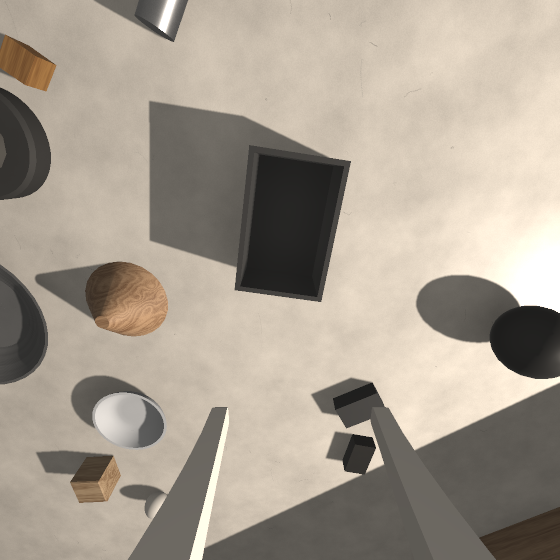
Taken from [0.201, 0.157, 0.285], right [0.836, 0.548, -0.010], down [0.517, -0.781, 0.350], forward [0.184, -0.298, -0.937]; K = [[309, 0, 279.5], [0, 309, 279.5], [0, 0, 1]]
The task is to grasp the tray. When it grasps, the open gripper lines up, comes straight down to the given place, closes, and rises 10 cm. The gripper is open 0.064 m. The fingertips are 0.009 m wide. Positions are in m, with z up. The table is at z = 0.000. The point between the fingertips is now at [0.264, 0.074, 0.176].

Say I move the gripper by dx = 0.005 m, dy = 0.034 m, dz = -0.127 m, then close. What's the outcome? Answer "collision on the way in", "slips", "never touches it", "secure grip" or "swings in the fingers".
secure grip

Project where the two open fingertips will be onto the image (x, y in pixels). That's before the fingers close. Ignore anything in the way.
[281, 269] and [360, 268]
